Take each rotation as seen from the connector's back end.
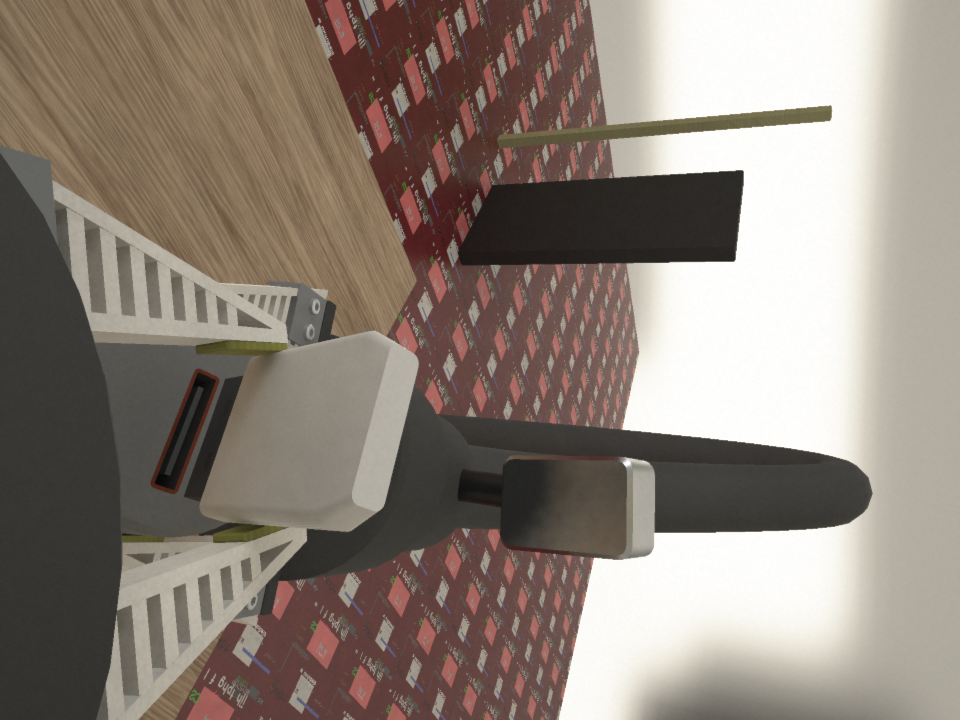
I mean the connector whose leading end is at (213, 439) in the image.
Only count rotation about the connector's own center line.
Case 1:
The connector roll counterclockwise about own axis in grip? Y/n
no
